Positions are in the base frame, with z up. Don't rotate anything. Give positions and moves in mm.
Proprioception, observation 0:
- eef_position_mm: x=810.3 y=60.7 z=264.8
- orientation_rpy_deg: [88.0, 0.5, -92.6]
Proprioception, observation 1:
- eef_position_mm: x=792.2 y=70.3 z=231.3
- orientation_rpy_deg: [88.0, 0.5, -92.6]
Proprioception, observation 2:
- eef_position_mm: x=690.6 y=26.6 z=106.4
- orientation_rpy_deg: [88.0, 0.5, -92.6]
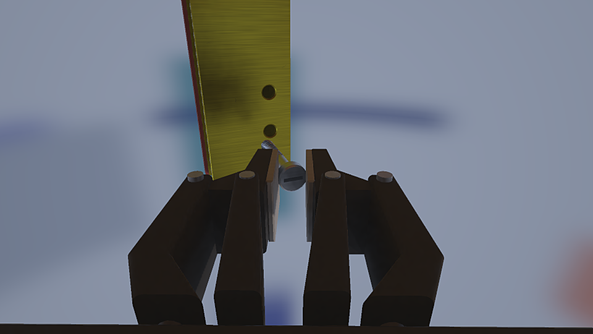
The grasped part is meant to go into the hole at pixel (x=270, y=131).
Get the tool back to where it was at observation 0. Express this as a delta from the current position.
x=119.7 y=34.1 z=158.4
